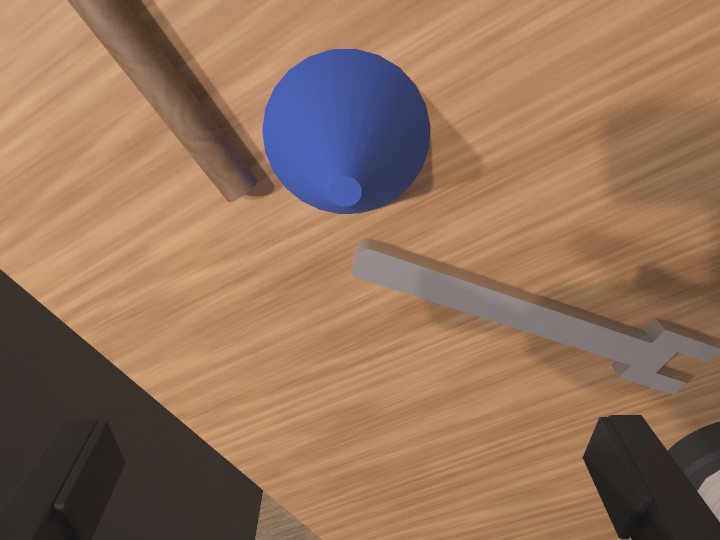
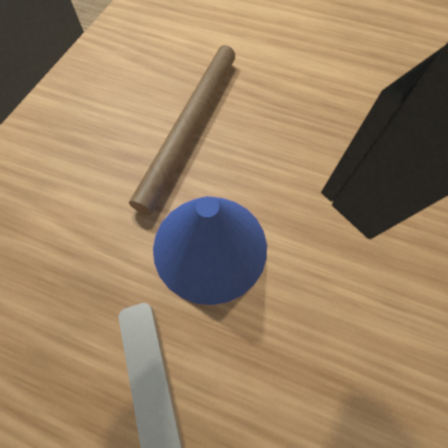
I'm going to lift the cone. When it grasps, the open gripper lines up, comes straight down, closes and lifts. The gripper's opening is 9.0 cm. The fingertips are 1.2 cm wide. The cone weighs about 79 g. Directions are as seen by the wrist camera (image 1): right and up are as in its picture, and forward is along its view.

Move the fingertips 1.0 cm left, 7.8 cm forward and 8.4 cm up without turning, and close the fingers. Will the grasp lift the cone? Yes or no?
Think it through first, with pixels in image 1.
Open fingertips: (202, 123) and (457, 122)
Their height above the table: 3.5 cm
Way in: clear.
The fingers overlap it by 0.9 cm from their tips.
They meet a corner or a slope.
That's too steep for friction to hold.
Answer: No
